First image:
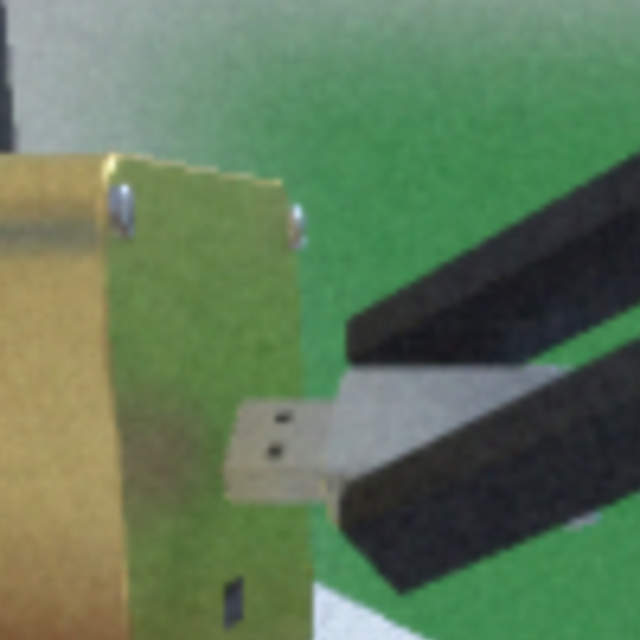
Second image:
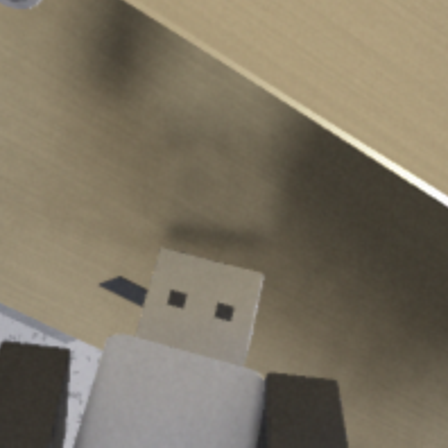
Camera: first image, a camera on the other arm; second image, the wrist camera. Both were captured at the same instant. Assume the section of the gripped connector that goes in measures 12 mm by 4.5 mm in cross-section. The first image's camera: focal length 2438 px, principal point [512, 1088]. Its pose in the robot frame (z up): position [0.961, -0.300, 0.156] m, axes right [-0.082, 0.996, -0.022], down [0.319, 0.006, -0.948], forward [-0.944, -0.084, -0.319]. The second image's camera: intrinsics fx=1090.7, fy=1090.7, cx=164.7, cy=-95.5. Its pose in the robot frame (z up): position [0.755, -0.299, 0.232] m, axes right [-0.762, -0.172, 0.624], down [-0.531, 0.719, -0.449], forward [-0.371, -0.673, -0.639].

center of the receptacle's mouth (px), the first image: [233, 602]
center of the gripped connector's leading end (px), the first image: [234, 450]
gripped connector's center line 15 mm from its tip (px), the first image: [365, 449]
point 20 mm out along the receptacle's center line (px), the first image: [405, 600]
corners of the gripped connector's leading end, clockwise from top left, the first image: [241, 398], [249, 429], [228, 502], [219, 471]
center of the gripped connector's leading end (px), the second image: [210, 268]
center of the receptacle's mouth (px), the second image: [146, 299]
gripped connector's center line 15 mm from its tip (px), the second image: [178, 397]
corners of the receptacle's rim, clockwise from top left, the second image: [96, 284], [120, 275], [197, 314], [172, 322]
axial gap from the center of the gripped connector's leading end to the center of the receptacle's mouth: 2 mm
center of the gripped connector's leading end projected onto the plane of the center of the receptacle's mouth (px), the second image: [212, 253]
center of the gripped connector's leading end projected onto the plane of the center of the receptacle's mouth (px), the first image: [218, 450]
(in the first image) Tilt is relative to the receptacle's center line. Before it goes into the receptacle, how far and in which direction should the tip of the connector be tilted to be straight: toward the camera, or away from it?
6° toward the camera
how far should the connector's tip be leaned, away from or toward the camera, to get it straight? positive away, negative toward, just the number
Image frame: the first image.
-6°
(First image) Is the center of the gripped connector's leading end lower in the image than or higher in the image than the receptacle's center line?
higher
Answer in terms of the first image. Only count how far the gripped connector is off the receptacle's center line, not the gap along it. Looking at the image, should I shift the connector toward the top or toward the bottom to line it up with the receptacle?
Shift it toward the bottom of the image.
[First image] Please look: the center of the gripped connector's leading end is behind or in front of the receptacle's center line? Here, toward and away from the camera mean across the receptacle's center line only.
in front
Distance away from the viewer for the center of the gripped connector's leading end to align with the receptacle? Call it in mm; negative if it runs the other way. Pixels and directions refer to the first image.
6
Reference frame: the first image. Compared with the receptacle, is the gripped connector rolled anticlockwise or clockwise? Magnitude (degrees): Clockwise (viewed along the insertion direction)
anticlockwise, 37 degrees
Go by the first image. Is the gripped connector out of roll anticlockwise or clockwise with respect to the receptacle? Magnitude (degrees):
anticlockwise, 37 degrees
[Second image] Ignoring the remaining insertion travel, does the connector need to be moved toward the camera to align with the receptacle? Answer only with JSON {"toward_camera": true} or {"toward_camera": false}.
{"toward_camera": false}
